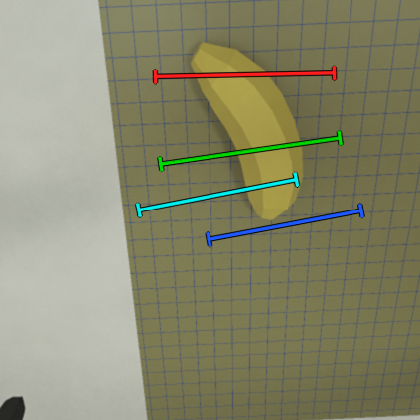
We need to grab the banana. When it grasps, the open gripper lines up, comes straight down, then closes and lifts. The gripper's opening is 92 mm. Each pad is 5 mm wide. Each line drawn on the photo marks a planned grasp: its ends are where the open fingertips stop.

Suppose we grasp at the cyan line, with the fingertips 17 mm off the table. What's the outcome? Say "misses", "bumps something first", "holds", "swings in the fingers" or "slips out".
bumps something first
